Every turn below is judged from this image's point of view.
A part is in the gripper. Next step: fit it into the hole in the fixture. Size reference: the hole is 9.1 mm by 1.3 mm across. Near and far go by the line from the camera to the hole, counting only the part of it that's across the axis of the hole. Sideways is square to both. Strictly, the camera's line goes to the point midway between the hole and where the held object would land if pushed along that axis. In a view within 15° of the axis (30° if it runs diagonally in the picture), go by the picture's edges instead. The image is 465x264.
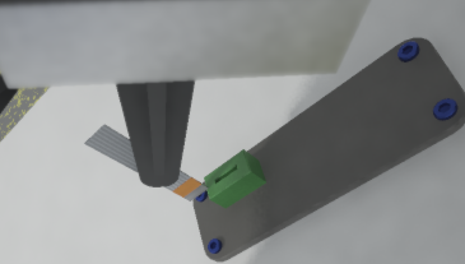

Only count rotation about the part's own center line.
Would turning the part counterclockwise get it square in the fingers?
No
